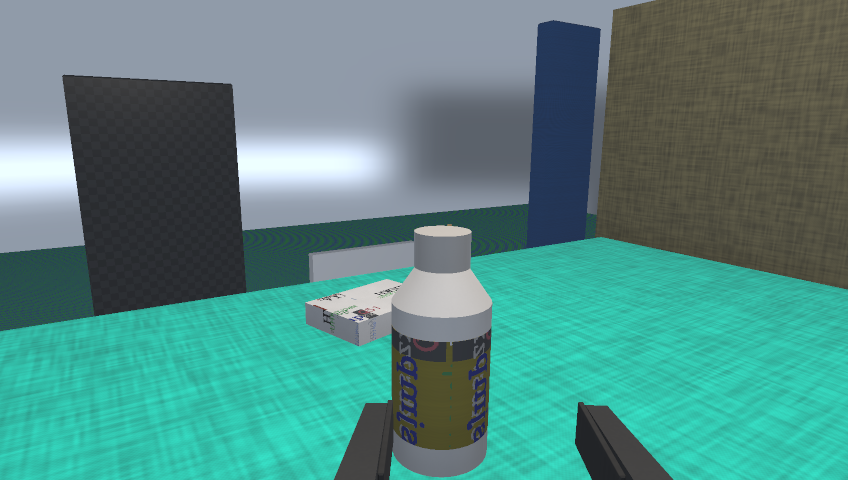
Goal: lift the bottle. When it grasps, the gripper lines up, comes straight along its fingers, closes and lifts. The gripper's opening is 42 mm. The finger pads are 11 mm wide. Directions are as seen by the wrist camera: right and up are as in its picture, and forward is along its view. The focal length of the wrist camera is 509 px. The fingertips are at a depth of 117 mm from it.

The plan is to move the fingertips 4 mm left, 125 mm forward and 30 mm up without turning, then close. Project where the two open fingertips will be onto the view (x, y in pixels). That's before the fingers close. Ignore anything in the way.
(400, 263) and (489, 264)

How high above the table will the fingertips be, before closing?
103 mm

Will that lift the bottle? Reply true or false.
false
